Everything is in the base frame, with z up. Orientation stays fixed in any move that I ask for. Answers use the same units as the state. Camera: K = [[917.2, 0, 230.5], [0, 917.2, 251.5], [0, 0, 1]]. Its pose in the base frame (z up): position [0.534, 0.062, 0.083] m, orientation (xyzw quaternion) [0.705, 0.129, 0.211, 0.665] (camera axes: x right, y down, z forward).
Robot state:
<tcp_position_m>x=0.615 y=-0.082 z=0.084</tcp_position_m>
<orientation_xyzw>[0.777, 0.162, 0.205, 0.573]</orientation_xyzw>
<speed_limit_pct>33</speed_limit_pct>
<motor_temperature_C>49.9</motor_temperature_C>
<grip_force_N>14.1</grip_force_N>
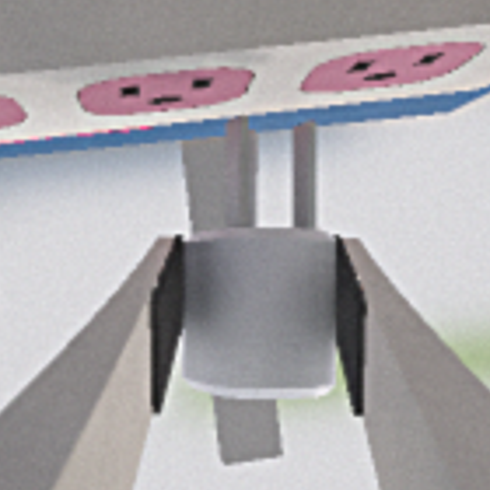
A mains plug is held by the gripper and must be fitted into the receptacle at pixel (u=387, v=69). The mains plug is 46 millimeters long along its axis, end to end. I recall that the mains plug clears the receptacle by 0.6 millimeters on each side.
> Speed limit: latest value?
33%
